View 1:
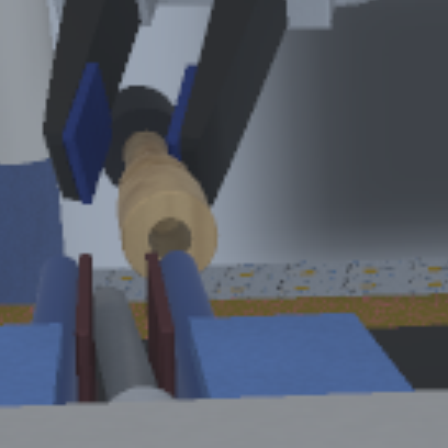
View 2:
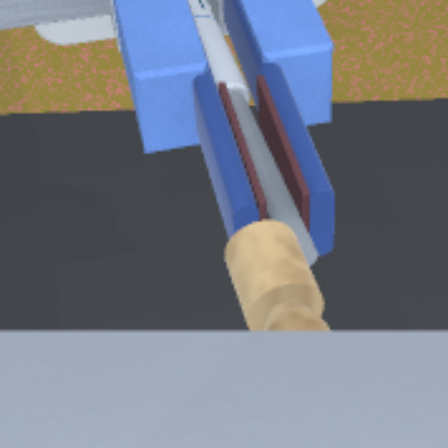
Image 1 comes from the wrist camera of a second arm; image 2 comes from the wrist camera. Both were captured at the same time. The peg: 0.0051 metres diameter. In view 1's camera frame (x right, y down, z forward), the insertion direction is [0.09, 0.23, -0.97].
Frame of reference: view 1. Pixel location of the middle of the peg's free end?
[107, 305]
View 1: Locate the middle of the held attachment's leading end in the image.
[170, 239]
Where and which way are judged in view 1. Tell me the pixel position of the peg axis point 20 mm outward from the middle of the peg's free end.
[97, 271]
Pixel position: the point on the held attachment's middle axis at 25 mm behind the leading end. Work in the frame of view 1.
[156, 190]
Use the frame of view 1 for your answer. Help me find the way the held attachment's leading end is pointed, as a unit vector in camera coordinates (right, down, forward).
[0.05, 0.32, -0.95]
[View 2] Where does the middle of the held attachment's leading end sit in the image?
[260, 248]
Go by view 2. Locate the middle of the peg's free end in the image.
[304, 258]
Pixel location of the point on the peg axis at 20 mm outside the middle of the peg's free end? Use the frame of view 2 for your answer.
[344, 346]
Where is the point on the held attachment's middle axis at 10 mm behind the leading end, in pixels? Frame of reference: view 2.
[276, 289]
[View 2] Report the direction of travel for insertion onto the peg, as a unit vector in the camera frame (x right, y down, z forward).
[-0.35, -0.67, 0.66]
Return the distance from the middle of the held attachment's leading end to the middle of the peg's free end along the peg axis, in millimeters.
2 mm
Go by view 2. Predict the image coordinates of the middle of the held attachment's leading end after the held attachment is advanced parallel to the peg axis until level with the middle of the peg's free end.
[257, 239]
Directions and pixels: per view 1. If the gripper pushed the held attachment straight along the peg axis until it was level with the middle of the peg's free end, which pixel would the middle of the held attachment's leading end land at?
[171, 242]
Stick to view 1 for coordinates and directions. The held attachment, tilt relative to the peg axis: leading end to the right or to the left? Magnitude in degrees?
left, 2.0°
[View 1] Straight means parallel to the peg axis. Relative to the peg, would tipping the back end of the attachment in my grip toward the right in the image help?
No
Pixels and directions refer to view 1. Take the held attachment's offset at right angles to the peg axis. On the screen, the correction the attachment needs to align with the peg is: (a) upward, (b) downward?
(b) downward
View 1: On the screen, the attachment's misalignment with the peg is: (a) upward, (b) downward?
(a) upward
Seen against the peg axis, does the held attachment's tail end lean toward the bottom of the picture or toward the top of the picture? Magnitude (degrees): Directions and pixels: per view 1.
up, 5.1°
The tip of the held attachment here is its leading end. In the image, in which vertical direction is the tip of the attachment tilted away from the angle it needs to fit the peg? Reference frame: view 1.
Down
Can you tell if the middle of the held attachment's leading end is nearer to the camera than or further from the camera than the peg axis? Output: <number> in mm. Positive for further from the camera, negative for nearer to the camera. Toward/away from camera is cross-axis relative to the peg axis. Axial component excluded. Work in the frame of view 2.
-10
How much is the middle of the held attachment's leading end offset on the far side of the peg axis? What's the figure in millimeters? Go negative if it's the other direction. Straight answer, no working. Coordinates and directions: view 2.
-10
